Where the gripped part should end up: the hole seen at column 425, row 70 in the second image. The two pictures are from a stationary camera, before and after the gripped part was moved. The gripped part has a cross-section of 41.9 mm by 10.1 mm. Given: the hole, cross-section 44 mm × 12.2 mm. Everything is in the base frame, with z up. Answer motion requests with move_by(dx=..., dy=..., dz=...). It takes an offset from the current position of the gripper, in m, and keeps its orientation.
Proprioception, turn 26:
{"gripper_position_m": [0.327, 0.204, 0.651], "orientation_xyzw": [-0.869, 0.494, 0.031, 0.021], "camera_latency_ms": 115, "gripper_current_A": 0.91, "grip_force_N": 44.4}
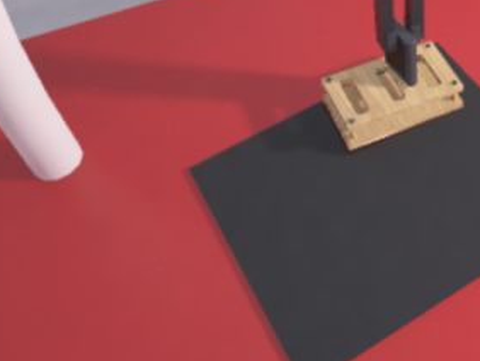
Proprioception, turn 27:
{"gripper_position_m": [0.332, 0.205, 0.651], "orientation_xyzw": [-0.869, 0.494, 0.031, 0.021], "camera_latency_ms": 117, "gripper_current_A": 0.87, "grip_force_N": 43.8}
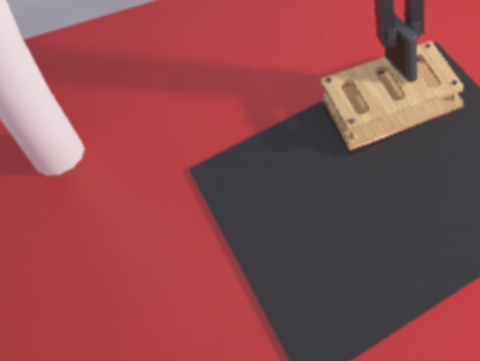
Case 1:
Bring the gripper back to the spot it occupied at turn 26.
move_by(dx=-0.005, dy=-0.001, dz=0.000)
